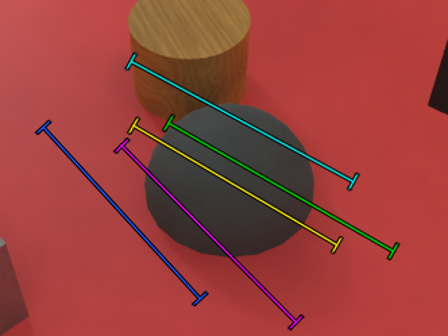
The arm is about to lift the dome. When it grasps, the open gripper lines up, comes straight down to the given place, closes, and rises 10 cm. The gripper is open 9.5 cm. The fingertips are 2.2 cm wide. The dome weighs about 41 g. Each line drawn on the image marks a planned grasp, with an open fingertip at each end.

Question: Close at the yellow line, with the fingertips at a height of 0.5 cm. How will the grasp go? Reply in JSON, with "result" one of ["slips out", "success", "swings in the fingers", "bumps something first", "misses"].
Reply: {"result": "success"}
